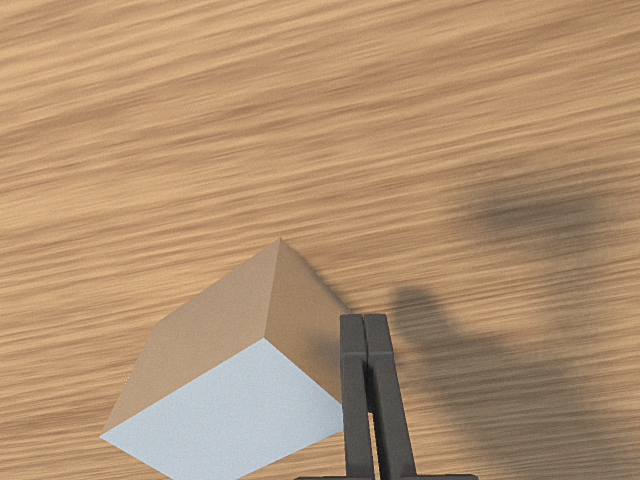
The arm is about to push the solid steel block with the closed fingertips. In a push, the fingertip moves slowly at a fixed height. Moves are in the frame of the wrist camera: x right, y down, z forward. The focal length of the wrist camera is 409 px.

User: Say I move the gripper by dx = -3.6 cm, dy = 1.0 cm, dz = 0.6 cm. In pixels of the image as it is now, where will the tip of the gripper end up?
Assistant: [251, 370]

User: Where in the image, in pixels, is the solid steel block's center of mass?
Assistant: [241, 364]

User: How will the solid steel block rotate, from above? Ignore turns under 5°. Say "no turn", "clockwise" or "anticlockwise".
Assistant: anticlockwise

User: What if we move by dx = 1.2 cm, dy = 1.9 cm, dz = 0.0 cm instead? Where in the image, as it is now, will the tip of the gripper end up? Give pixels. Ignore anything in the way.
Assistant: [399, 402]

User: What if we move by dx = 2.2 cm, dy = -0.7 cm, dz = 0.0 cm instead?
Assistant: [431, 319]
